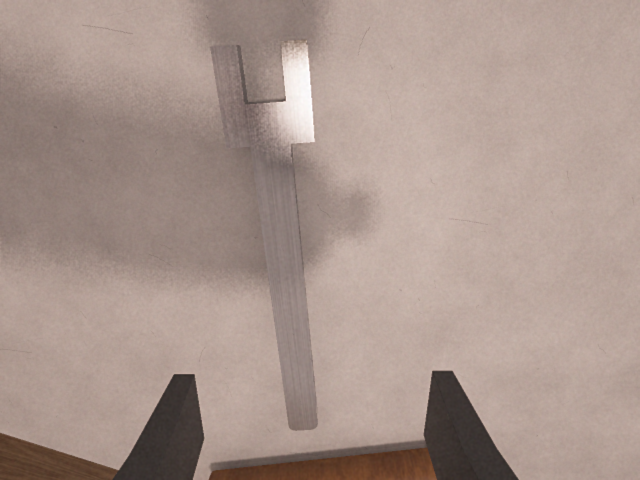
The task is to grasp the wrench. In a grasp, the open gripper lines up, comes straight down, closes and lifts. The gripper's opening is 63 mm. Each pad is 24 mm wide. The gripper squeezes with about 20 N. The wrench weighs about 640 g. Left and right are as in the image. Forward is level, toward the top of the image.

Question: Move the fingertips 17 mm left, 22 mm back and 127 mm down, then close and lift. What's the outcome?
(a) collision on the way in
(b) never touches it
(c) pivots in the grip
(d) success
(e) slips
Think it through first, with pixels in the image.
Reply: Open fingertips: [229, 266] and [338, 265]
Their height above the table: 24 mm
Way in: clear.
Between the pads: nothing. They close 11 mm short of it.
Answer: b

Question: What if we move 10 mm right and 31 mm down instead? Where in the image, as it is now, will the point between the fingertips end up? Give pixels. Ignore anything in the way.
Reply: [343, 336]

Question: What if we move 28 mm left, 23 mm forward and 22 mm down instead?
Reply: [219, 294]
